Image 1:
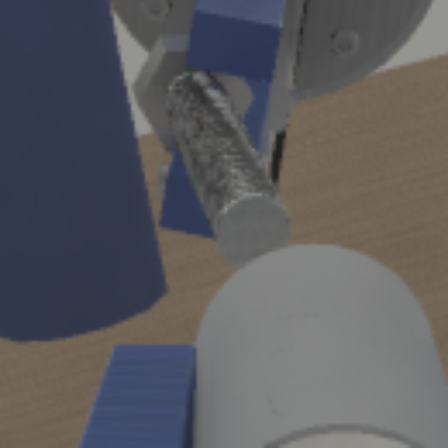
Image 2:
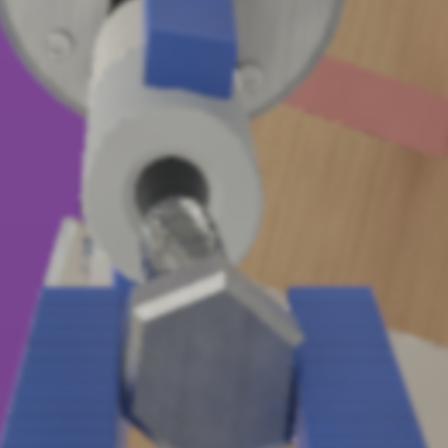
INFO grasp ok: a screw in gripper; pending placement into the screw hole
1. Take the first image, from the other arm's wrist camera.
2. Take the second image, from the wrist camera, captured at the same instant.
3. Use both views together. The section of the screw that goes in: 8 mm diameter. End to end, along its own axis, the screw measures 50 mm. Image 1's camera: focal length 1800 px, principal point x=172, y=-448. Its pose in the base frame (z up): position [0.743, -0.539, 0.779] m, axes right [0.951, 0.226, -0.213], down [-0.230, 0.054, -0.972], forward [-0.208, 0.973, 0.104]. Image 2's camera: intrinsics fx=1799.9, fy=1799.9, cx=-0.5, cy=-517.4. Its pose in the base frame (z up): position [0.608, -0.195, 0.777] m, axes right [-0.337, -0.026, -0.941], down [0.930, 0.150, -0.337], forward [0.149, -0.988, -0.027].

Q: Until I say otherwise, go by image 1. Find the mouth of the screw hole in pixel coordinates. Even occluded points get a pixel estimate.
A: x=314, y=362
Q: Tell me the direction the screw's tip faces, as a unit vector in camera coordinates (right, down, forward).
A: [0.12, 0.01, -0.99]
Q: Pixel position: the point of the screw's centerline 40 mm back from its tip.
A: x=197, y=105
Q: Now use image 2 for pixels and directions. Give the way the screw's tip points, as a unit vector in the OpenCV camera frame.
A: [0.05, 0.21, 0.98]
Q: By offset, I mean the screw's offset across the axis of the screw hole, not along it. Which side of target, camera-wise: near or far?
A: Near.
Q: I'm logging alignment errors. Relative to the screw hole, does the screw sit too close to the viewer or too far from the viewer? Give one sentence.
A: It sits too close to the viewer.
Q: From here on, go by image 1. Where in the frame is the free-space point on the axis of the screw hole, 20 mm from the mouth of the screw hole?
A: x=300, y=263
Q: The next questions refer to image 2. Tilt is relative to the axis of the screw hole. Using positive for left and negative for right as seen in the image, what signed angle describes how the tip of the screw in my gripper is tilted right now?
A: 2°
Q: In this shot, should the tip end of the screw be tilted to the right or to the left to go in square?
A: It should be tilted to the right.
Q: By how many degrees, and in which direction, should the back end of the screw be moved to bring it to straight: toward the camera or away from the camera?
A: 8°, away from the camera
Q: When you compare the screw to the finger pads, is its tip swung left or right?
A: left
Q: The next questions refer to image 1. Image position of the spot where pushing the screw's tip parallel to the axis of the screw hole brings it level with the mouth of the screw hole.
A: x=263, y=356
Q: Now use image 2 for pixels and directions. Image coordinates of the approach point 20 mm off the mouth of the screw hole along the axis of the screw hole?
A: x=176, y=261
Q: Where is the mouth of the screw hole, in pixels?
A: x=172, y=198
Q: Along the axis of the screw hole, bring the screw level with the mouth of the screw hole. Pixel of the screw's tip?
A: x=173, y=159
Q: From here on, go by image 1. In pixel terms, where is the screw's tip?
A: x=253, y=233
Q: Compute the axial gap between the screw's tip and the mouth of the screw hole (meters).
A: 0.026 m
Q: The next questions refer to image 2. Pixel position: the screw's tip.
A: x=178, y=238
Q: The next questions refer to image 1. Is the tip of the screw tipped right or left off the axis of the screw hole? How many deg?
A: right, 8°
